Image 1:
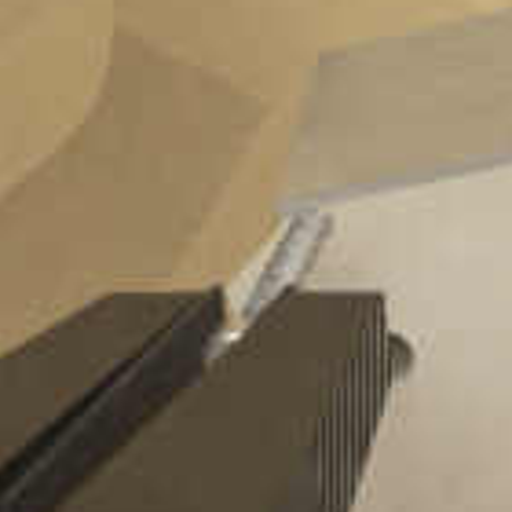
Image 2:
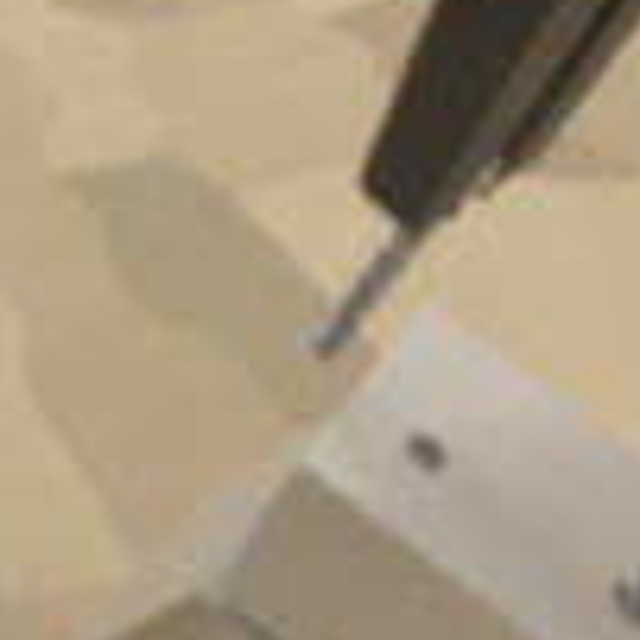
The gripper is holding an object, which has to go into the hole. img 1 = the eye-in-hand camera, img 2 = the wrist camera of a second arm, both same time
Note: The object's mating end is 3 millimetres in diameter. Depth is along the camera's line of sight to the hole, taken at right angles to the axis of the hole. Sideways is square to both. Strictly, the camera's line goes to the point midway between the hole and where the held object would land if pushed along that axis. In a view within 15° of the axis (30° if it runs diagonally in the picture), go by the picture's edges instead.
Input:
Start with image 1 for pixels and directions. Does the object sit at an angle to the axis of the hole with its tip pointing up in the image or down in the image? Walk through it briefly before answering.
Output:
Tip at (313, 221)
10 mm back along its center line: (284, 277)
If it were straight, that would be at (273, 268)
The difference has a component of 9.2 px down in the image
At about 13.98 px/mm, that's 9.2 / 13.98 = 0.7 mm
Its back end leans asin(0.7 / 10) = 4° that way, so its tip points up in the image
Answer: Up
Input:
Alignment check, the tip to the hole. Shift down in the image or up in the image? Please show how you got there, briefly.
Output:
Tip at (313, 221), hole at (386, 358)
Gap along the axis ≈ 2.6 mm
Pushed straight in, it lands at (323, 210)
Its miss has a component of 146.6 px up in the image
Scale that way ≈ 12.94 px/mm
Offset = 146.6 / 12.94 = 11.3 mm
Answer: Down
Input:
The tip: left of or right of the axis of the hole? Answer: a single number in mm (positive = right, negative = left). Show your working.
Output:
Tip at (313, 221), hole at (386, 358)
Gap along the axis ≈ 2.6 mm
Pushed straight in, it lands at (323, 210)
Its miss has a component of 53.5 px left
Scale that way ≈ 13.49 px/mm
Offset = 53.5 / 13.49 = 4.0 mm
Answer: -4.0
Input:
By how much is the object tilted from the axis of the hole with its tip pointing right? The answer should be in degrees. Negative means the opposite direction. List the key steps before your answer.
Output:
Tip at (313, 221)
10 mm back along its center line: (284, 277)
If it were straight, that would be at (273, 268)
The difference has a component of 10.0 px right
At about 14.51 px/mm, that's 10.0 / 14.51 = 0.7 mm
Its back end leans asin(0.7 / 10) = 4° that way, so its tip points left
Answer: -4
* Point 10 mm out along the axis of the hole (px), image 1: (351, 410)
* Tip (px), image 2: (318, 350)
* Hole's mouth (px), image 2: (428, 450)
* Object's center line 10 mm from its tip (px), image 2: (380, 271)
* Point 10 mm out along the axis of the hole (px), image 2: (483, 372)
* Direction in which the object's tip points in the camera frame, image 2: [-0.47, 0.71, 0.53]
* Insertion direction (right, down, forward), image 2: [-0.39, 0.74, 0.55]
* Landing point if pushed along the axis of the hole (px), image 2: (305, 370)
